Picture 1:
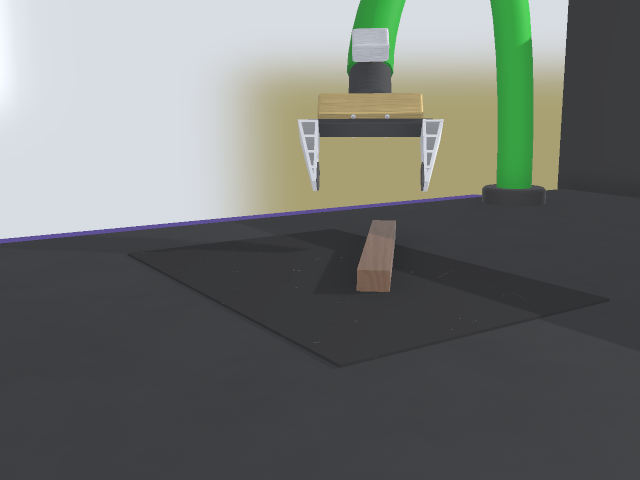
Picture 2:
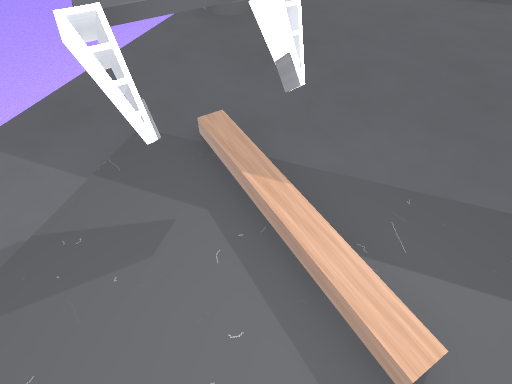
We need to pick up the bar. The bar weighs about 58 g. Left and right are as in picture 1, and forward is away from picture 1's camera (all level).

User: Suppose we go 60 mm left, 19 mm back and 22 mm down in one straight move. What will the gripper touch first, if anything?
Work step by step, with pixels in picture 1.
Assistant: Path of the gripper's tip: [369, 186] to [307, 211]
Height above the table: 61 mm to 39 mm
Nothing is in the way.
Answer: Nothing
